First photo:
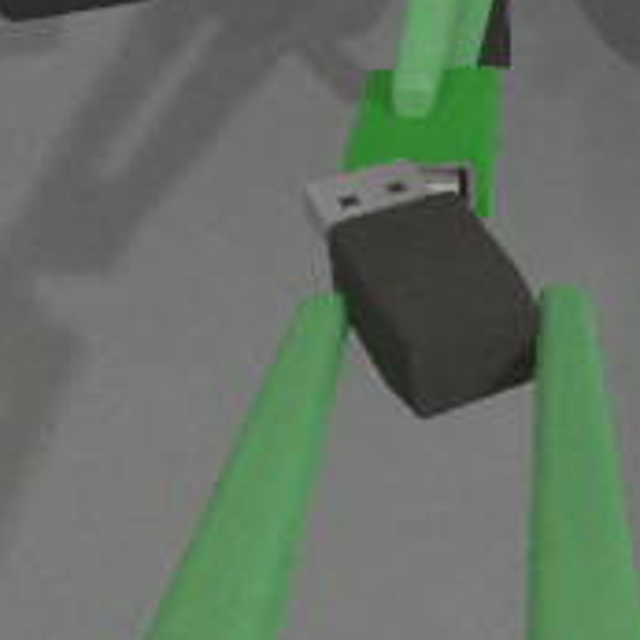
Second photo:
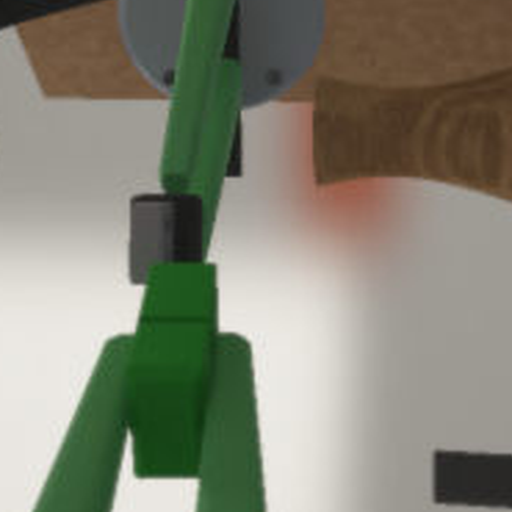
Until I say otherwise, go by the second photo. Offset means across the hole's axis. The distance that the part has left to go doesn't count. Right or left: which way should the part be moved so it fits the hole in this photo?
right
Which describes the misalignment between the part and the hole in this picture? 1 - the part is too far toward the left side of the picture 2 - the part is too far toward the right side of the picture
1
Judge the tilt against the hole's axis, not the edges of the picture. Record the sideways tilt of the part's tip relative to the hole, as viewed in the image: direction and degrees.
Left, 8°
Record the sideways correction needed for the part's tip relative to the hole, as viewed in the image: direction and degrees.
Right, 8°
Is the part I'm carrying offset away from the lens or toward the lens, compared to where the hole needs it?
It's offset toward the lens.
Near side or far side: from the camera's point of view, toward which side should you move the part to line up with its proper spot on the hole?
Far side
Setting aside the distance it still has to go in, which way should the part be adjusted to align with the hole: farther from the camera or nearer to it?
Farther
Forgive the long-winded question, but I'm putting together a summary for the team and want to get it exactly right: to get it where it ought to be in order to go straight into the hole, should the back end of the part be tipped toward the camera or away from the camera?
Toward
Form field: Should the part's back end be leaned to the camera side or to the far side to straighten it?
The back end should be leaned 26° to the camera side.
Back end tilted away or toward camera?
away
